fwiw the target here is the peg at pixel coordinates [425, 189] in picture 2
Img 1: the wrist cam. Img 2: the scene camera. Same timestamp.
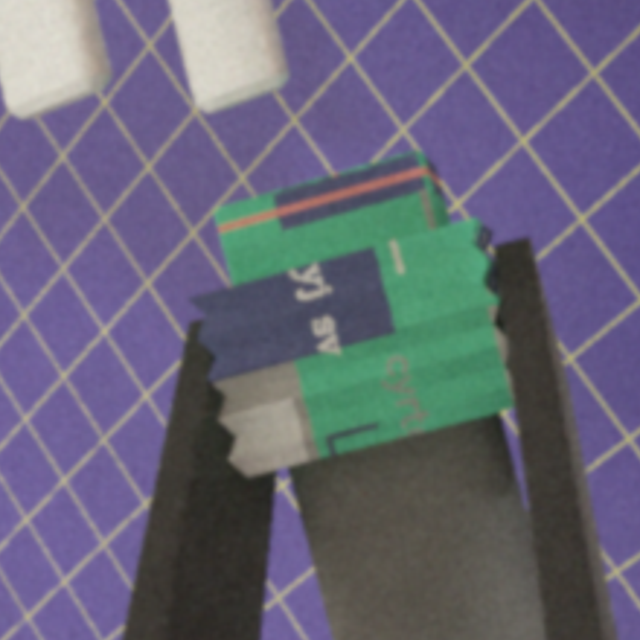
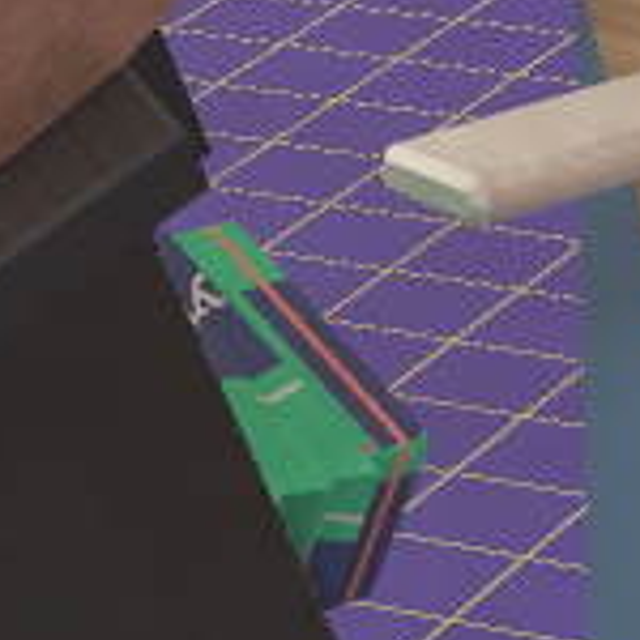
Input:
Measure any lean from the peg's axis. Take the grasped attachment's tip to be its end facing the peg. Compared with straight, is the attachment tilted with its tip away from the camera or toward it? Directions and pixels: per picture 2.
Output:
It's tilted with its tip away from the camera.

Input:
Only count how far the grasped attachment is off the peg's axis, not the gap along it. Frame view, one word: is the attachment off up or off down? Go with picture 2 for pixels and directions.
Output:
down

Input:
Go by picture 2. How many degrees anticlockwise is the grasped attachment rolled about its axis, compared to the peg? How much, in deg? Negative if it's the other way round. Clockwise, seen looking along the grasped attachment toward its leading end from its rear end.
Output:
-25

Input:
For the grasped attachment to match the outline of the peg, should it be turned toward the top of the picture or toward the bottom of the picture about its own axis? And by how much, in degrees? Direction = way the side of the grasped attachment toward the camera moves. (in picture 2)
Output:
Up, 25°

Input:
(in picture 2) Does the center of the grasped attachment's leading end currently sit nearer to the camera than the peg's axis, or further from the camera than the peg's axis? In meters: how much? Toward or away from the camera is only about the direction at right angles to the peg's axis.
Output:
Further, 0.0080 m

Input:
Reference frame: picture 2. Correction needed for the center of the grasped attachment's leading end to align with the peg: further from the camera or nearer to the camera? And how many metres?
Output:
Nearer, 0.0080 m

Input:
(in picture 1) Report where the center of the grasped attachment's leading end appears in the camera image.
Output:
(328, 186)

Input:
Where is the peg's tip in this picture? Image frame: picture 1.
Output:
(244, 99)

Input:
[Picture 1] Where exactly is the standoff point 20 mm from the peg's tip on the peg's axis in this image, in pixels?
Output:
(291, 289)

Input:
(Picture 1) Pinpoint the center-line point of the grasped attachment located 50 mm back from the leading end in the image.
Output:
(442, 619)

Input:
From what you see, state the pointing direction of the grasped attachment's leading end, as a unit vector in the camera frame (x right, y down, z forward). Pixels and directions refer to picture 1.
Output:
[-0.25, -0.97, 0.01]

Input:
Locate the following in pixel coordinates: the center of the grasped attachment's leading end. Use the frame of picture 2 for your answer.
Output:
(301, 407)

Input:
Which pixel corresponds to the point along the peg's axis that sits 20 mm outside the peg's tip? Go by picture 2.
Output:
(184, 260)

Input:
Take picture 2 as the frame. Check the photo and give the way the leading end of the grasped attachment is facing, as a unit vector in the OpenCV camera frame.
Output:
[0.83, -0.23, 0.51]

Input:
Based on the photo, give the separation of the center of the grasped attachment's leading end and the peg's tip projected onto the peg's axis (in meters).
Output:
0.0095 m

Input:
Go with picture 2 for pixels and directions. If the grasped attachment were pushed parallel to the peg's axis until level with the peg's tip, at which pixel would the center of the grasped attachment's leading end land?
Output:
(412, 372)

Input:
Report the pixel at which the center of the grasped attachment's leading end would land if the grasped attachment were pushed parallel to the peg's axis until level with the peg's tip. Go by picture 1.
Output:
(307, 103)

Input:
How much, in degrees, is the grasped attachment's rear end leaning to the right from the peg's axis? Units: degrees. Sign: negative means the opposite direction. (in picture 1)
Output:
1
